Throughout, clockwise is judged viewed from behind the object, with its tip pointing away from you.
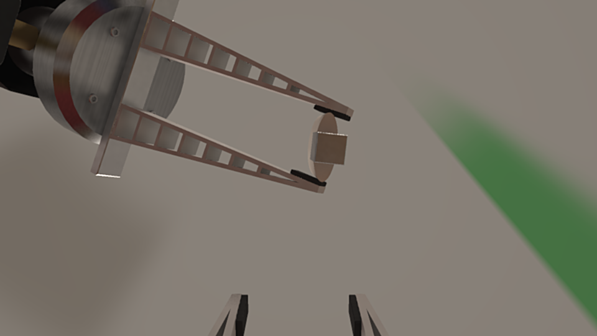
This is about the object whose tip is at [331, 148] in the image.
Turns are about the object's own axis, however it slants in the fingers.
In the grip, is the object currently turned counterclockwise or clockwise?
clockwise
